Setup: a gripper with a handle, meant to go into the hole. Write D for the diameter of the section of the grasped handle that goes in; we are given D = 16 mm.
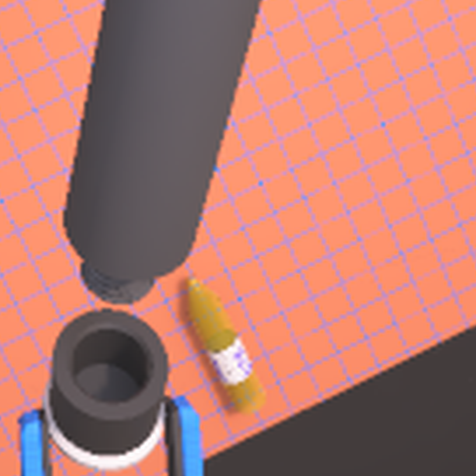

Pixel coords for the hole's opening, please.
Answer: [110, 361]
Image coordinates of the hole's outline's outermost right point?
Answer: [148, 369]
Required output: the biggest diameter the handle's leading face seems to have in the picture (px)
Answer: 71 px
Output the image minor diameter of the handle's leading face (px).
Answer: 60 px
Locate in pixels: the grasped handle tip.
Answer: [117, 272]
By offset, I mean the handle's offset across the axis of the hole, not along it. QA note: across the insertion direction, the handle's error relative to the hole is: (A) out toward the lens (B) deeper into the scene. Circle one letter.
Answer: B
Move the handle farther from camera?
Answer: No
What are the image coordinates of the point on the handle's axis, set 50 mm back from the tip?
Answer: [155, 113]
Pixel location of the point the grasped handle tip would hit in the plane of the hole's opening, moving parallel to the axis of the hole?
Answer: [108, 337]
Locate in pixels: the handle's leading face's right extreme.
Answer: [152, 279]
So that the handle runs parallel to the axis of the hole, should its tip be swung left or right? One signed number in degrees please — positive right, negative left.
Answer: 3
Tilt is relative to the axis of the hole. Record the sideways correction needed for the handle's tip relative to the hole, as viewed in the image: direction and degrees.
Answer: Right, 3°
